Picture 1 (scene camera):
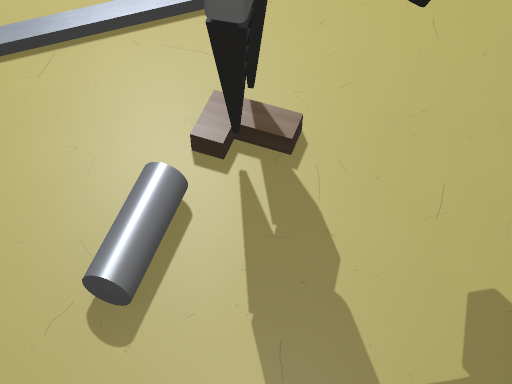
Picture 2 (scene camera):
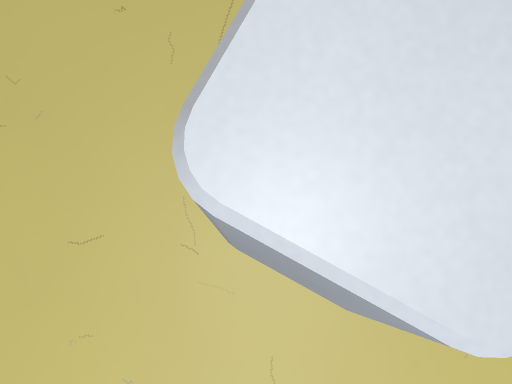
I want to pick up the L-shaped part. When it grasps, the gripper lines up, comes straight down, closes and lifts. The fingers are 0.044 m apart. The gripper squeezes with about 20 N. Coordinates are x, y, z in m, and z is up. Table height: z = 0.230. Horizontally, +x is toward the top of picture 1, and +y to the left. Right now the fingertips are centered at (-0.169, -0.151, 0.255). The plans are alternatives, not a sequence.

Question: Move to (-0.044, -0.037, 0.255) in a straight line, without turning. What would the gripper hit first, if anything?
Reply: Nothing

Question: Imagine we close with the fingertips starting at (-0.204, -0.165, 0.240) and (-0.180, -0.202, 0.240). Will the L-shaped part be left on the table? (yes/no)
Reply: yes

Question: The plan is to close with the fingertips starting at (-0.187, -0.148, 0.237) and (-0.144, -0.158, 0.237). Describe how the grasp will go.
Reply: It's held firmly, and lifts cleanly.
